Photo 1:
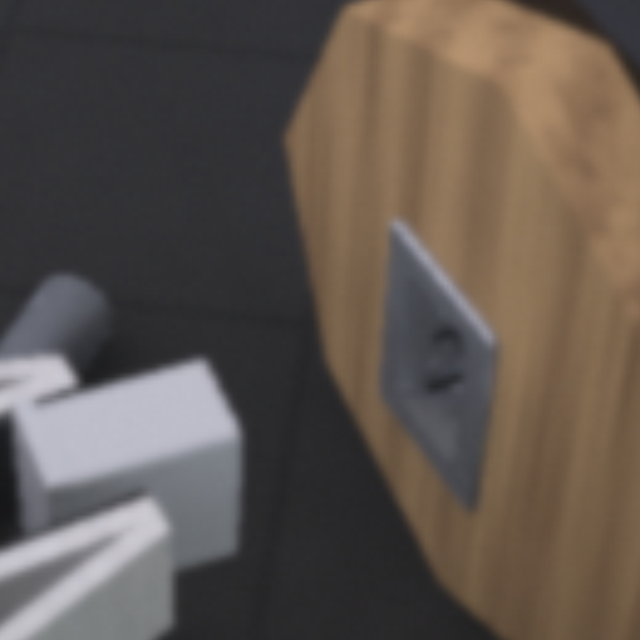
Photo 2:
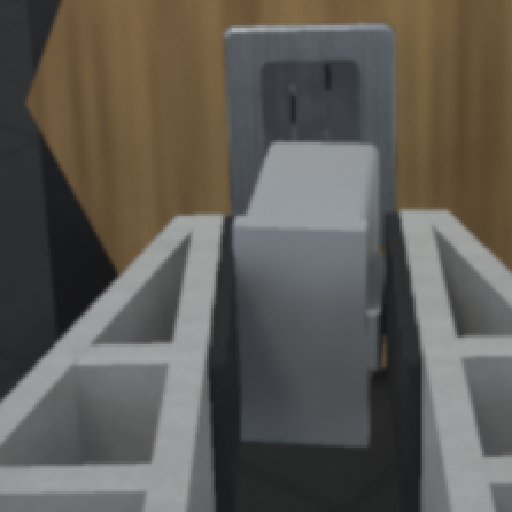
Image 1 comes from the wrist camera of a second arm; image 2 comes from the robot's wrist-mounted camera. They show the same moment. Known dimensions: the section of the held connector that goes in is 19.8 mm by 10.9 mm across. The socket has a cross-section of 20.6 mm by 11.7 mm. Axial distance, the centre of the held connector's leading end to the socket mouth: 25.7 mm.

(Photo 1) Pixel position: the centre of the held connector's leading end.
(221, 457)
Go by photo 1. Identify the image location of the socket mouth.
(430, 370)
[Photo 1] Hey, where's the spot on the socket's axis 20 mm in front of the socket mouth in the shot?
(265, 439)
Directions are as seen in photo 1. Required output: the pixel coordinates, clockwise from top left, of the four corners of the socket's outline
(407, 268), (467, 342), (452, 468), (396, 395)
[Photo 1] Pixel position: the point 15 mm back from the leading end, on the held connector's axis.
(82, 497)
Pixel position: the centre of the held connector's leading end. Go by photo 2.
(325, 232)
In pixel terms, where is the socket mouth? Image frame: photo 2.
(311, 141)
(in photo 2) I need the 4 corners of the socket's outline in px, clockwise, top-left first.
(259, 61), (359, 59), (361, 217), (265, 219)
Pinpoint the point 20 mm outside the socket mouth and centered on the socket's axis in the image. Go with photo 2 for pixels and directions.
(313, 220)
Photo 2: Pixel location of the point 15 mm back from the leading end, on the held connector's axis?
(308, 309)
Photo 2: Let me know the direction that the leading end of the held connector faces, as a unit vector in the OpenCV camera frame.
[0.12, -0.29, 0.95]
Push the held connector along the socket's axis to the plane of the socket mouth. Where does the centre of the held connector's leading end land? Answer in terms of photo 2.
(320, 128)
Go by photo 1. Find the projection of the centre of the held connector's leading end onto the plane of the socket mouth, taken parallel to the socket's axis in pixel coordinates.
(437, 367)
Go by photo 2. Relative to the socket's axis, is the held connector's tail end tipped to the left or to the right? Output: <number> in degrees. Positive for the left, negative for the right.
7
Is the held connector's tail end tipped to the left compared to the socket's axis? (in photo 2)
yes
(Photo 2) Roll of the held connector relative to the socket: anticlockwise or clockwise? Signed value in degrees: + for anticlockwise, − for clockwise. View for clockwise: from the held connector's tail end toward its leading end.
0
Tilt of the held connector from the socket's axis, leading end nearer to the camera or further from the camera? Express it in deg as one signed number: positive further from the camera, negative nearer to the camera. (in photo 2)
1
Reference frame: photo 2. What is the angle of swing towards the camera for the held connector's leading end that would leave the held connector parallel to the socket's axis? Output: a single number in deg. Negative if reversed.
1
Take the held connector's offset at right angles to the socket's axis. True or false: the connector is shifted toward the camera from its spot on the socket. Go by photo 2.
True
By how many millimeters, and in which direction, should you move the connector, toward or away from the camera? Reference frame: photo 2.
2 mm away from the camera
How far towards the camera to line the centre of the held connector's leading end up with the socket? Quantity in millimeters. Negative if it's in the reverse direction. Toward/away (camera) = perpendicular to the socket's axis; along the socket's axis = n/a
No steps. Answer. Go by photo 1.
-2
